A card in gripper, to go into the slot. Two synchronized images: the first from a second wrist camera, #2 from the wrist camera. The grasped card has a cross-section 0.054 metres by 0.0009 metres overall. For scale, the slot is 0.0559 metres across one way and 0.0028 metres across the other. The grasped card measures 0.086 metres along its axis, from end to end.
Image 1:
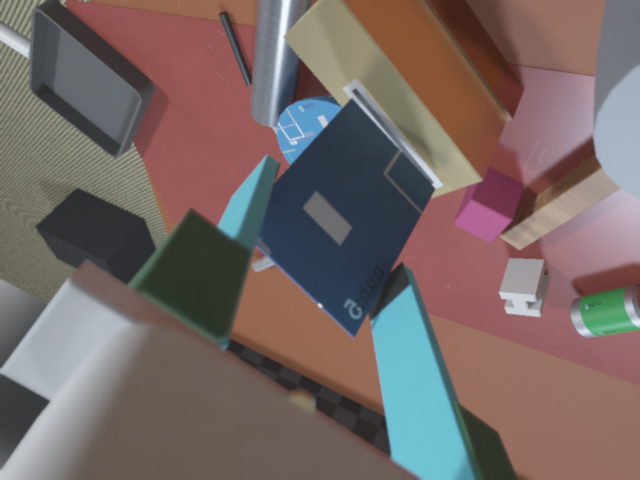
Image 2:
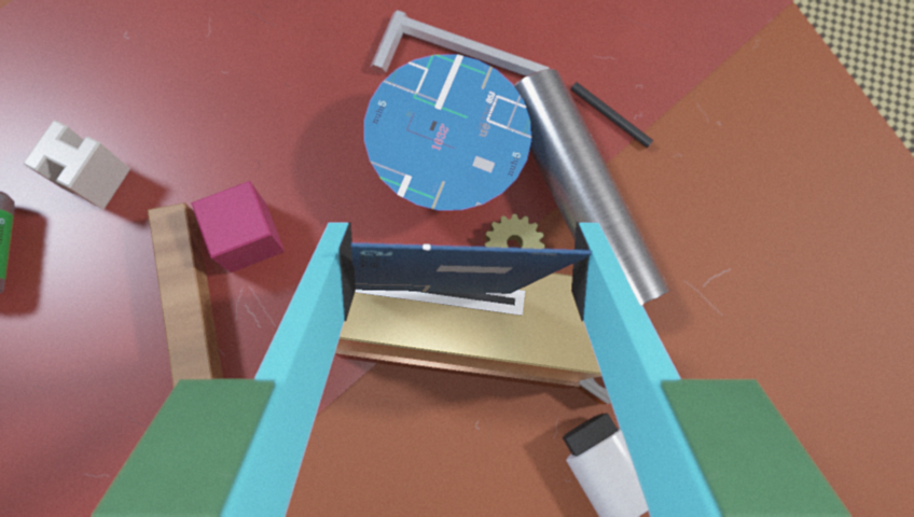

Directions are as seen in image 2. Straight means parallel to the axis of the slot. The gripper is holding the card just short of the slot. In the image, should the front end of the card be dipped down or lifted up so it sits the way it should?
down
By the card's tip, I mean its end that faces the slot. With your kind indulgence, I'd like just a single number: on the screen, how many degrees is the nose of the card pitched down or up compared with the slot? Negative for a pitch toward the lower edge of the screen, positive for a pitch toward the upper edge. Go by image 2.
+4°
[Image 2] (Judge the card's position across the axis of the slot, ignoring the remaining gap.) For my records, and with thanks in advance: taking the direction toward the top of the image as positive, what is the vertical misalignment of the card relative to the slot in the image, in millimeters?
-0.7 mm
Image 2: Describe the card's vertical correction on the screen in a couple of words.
Move it up
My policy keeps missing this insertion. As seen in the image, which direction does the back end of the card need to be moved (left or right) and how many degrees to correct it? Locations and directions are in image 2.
Left, 5 degrees
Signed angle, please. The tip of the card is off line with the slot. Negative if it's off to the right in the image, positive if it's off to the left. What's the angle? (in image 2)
5°
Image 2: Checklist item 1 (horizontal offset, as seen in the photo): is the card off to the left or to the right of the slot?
Left
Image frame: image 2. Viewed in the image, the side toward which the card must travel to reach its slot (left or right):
Right
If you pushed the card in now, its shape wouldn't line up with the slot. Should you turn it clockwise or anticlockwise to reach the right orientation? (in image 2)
Turn it clockwise.
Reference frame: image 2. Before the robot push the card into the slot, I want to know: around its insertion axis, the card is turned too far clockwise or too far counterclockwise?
Too far counterclockwise
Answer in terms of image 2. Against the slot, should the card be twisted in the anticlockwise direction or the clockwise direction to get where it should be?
clockwise
